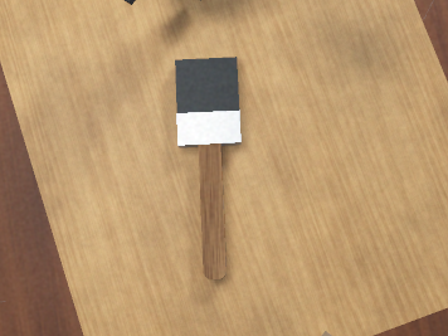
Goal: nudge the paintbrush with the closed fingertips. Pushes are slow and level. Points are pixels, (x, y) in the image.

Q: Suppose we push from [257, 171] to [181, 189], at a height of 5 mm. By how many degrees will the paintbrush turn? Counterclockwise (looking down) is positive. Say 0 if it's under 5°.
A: -31
